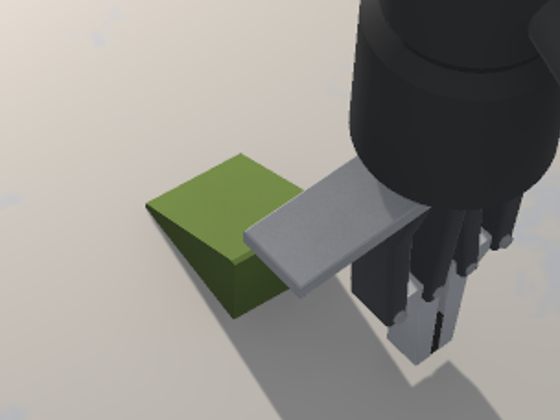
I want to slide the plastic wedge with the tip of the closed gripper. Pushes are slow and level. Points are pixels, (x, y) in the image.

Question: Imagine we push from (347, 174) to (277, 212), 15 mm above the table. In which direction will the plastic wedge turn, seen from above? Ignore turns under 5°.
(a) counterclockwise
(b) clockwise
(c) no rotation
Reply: c
